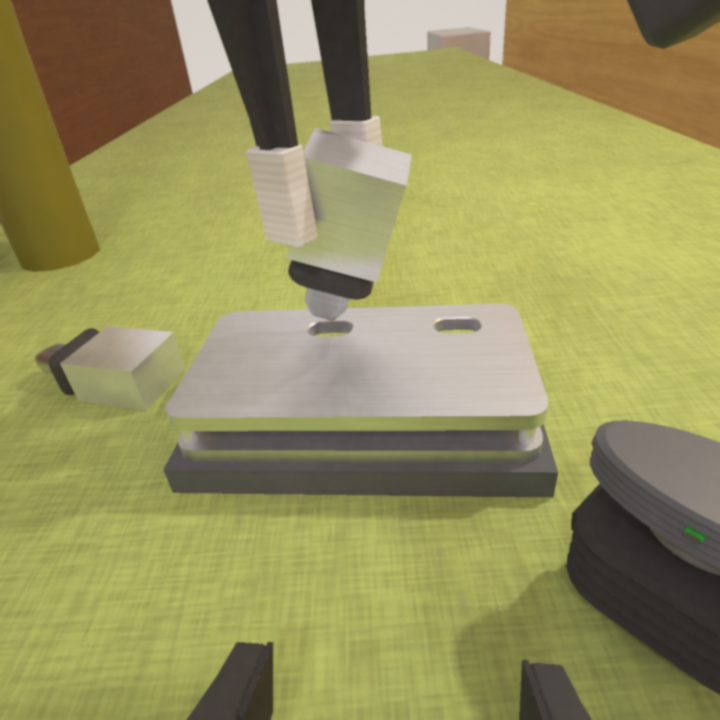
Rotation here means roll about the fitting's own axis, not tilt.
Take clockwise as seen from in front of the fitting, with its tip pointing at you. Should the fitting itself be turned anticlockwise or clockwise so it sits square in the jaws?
Anticlockwise
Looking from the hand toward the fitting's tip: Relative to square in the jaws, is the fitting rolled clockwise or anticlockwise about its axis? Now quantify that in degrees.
31° anticlockwise
